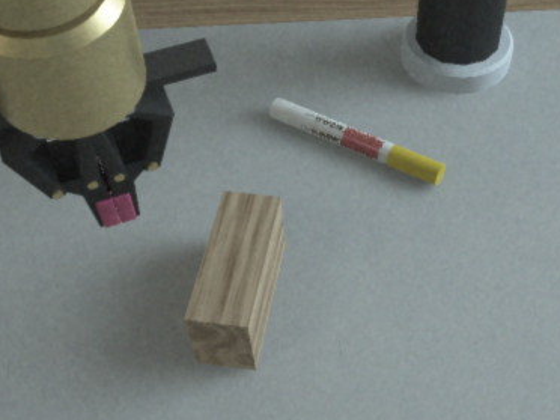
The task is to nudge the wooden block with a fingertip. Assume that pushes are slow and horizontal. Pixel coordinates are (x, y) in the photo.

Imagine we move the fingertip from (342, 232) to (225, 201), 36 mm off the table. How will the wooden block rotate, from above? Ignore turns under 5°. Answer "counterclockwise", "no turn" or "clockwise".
counterclockwise
